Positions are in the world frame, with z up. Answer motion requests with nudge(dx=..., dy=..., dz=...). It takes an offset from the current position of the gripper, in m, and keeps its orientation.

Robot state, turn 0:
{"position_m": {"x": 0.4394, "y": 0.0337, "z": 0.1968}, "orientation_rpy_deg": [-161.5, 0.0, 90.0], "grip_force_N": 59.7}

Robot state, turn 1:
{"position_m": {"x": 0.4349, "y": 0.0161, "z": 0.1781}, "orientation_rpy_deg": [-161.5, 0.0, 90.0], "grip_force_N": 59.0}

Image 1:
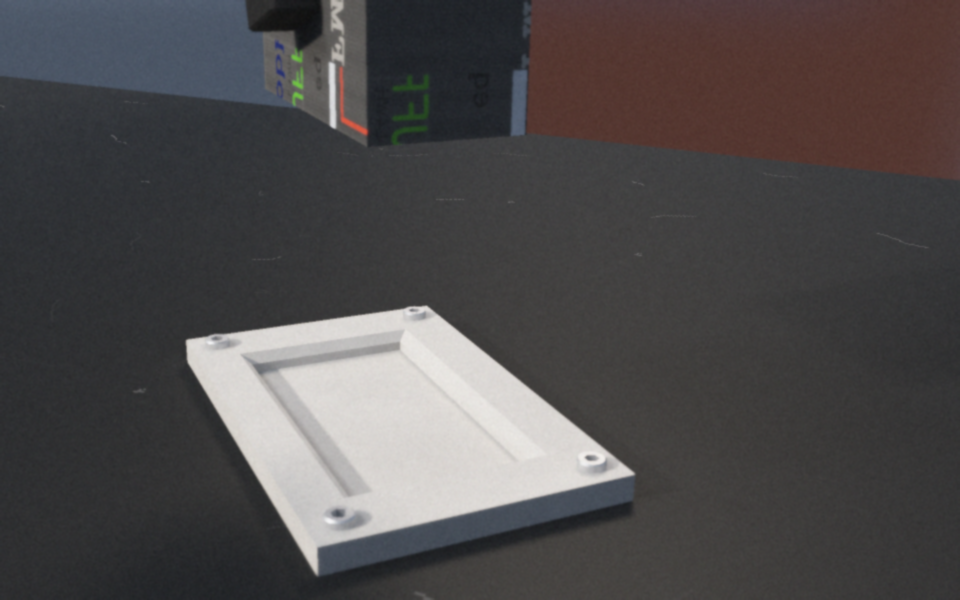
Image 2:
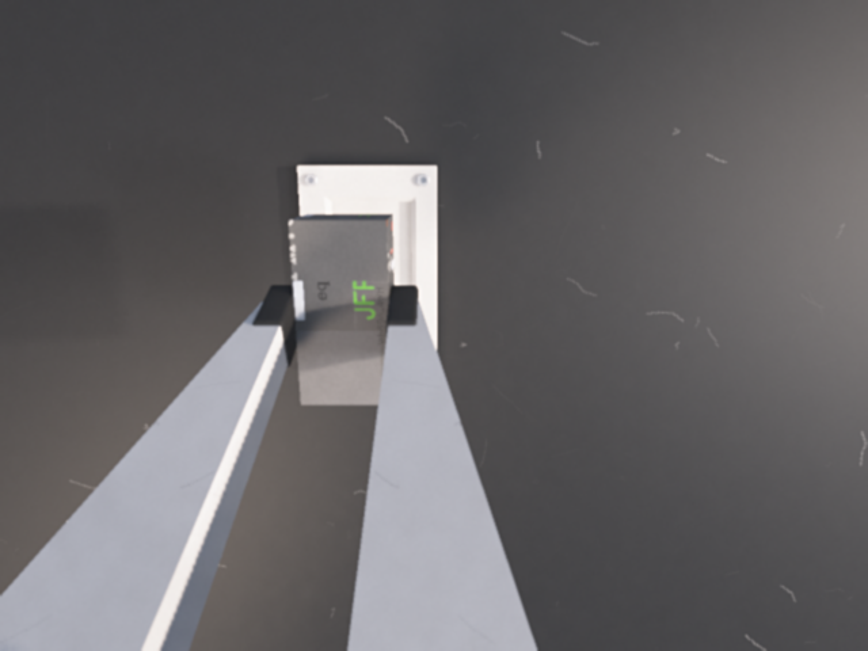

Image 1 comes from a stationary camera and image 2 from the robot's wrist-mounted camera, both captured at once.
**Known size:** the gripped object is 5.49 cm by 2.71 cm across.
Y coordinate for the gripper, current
0.0161 m
